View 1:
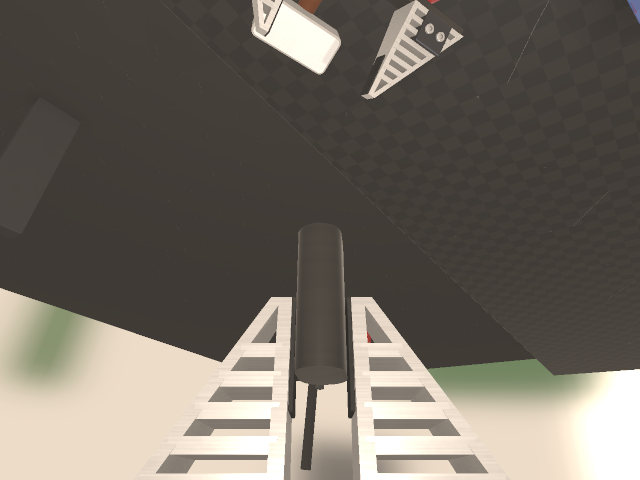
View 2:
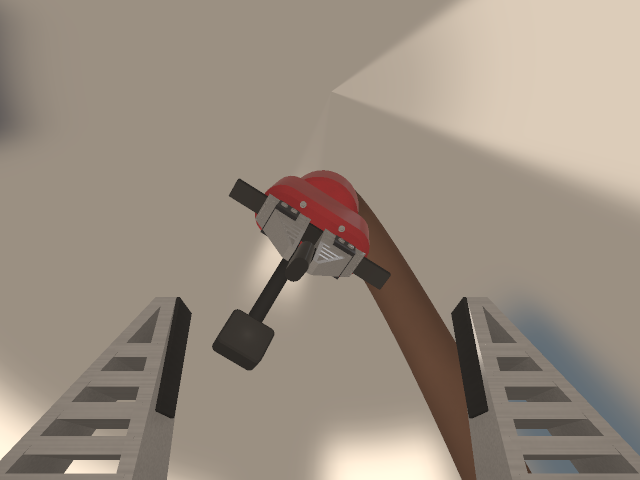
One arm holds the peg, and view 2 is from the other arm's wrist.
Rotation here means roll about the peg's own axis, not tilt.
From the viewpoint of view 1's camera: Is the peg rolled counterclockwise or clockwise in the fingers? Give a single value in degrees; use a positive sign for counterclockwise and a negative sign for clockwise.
6
